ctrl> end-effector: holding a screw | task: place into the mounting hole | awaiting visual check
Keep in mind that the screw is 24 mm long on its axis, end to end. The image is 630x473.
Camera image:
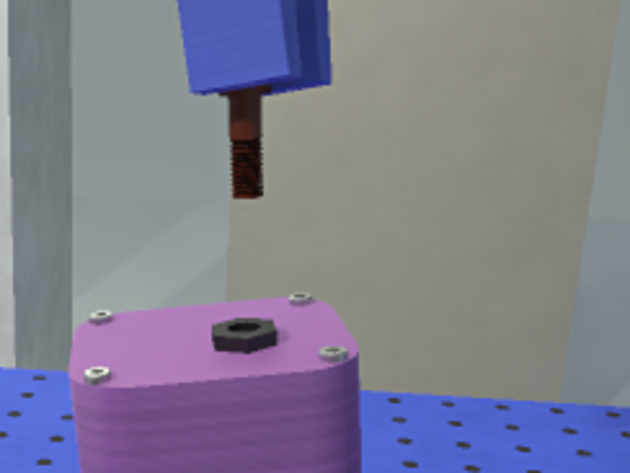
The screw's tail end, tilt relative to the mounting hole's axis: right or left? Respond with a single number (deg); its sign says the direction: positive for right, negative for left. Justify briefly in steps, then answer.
Leading end at (247, 196)
10 mm back along its center line: (245, 139)
If it were straight, that would be at (244, 139)
The difference has a component of 1.8 px right
At about 5.76 px/mm, that's 1.8 / 5.76 = 0.3 mm
Its tail end leans asin(0.3 / 10) = 2° that way, so its leading end points left
Answer: +2
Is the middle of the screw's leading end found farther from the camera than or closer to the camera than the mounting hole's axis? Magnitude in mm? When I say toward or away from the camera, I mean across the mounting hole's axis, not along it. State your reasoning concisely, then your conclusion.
Leading end at (247, 196), mounting hole at (243, 327)
Gap along the axis ≈ 24.7 mm
Pushed straight in, it lands at (255, 328)
Its miss has a component of 1.6 px closer to the camera
Scale that way ≈ 1.63 px/mm
Offset = 1.6 / 1.63 = 1.0 mm
Answer: Closer, 1.0 mm
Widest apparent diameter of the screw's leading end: 33 px
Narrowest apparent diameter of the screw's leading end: 6 px
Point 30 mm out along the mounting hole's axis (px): (233, 166)
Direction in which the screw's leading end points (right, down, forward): [0.06, 0.94, 0.33]
